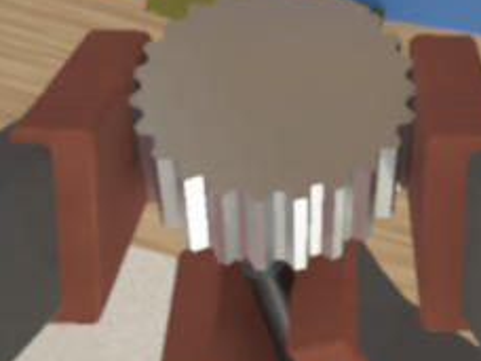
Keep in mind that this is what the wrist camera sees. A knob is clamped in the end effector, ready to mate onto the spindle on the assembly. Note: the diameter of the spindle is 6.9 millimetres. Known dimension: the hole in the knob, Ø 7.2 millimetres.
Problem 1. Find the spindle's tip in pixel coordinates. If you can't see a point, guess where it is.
x=261, y=252

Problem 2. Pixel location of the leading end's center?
x=275, y=148

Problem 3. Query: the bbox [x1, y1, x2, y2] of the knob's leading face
[150, 58, 399, 259]

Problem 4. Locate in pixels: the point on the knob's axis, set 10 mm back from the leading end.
x=275, y=97

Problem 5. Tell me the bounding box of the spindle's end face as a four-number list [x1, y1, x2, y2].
[249, 241, 274, 263]

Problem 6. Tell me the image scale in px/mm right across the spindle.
6.9

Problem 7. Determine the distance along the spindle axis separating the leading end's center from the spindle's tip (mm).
23.5

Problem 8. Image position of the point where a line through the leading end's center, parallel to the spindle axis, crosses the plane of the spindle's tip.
x=310, y=255

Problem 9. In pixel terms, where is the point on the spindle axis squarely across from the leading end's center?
x=222, y=146

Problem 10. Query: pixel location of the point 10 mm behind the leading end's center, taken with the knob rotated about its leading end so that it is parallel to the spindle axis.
x=258, y=96

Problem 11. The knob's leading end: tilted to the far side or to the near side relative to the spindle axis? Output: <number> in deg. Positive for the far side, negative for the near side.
6

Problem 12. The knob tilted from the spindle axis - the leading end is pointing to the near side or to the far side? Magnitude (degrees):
6 degrees to the far side

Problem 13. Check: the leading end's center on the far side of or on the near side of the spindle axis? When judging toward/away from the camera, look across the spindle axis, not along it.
Near side

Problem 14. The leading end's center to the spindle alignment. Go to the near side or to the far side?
Far side

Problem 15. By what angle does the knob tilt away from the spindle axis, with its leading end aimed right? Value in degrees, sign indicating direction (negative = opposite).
-11

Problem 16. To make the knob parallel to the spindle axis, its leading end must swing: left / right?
Right
